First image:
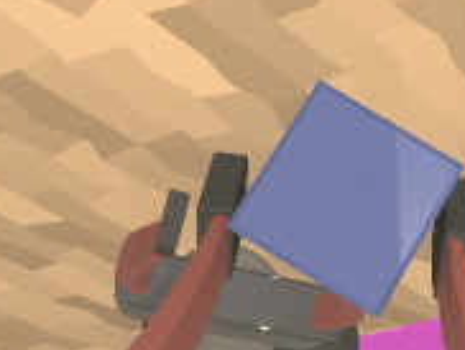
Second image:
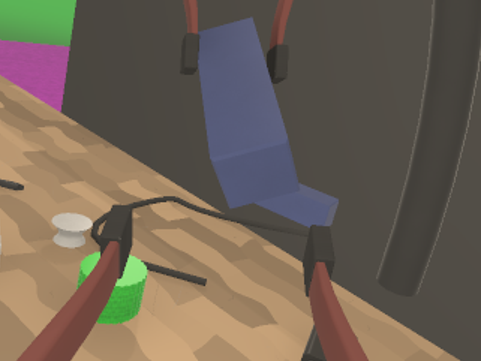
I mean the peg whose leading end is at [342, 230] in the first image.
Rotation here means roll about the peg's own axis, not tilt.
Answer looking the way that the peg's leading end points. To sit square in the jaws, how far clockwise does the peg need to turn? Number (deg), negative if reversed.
-25
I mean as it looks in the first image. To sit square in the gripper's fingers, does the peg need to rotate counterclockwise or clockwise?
Counterclockwise
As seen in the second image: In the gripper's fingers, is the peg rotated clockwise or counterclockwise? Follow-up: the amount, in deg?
Counterclockwise, 25 degrees
